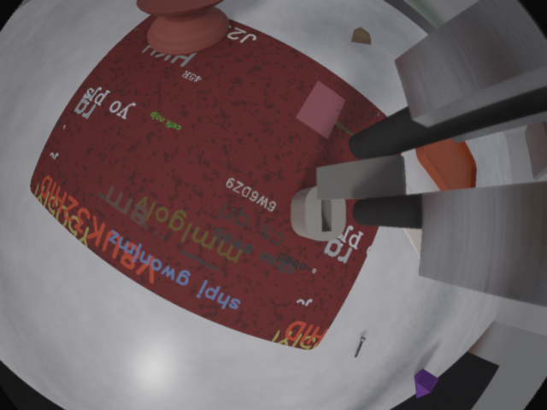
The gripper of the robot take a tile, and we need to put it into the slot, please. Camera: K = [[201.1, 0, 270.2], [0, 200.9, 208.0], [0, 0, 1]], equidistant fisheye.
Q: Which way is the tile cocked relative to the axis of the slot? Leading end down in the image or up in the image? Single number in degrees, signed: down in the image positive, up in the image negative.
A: -4

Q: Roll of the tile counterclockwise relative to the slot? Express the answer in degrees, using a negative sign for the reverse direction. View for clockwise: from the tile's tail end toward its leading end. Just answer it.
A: 0

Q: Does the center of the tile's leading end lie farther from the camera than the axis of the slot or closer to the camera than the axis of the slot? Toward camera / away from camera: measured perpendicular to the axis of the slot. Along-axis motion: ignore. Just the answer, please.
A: closer

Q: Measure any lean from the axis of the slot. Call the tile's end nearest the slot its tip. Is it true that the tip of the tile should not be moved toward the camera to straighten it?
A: Yes

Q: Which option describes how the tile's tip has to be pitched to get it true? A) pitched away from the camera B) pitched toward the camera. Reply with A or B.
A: A

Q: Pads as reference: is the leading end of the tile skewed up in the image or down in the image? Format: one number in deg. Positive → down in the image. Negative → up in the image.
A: -2
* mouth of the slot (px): [326, 215]
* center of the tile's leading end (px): [319, 183]
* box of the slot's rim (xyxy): [321, 198, 331, 232]
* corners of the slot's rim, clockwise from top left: [321, 198], [331, 198], [331, 231], [321, 232]
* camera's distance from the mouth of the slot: 11.9 cm
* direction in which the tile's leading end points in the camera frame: [-0.58, -0.01, 0.81]
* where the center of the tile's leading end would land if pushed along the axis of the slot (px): [317, 184]
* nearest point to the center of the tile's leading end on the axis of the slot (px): [329, 215]
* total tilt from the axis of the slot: 22°
